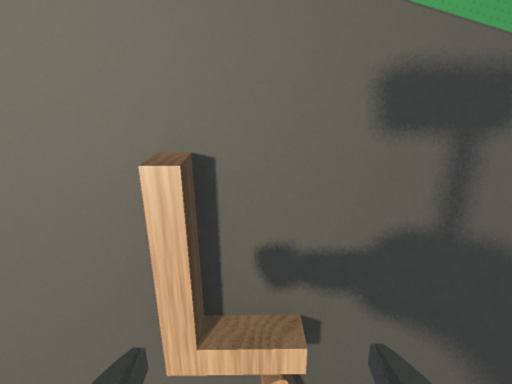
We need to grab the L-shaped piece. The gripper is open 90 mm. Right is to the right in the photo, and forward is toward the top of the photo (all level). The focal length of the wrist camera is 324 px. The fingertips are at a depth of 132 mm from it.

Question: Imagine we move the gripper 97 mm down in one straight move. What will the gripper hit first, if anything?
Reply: The L-shaped piece

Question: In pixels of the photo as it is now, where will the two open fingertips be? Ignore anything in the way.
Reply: [190, 242] and [321, 240]

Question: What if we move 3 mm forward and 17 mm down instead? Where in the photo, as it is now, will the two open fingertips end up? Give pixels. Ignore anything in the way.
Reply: [157, 322] and [357, 318]

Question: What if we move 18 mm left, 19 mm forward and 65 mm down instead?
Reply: [146, 239] and [303, 237]
